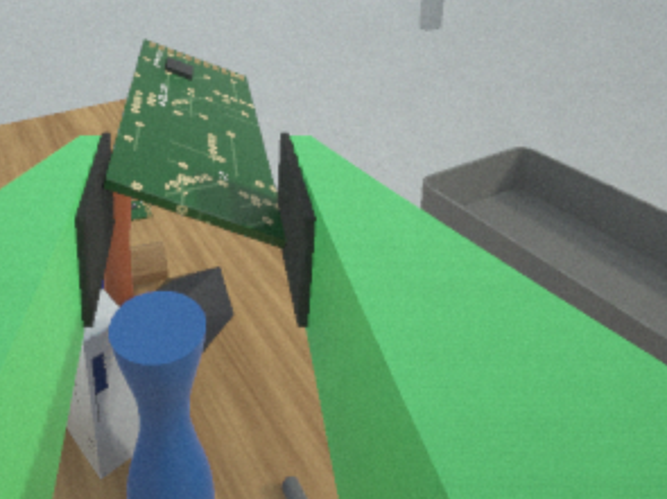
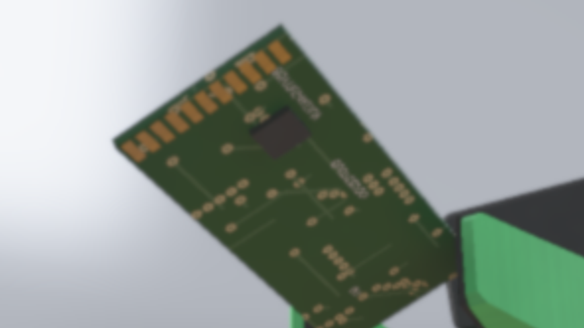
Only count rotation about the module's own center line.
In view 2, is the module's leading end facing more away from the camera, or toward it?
toward
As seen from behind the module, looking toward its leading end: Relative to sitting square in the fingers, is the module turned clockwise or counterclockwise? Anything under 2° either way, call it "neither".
clockwise
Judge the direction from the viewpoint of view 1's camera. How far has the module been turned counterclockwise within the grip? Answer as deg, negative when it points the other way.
-21
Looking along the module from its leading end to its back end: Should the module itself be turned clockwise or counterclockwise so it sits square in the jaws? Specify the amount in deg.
clockwise, 21°
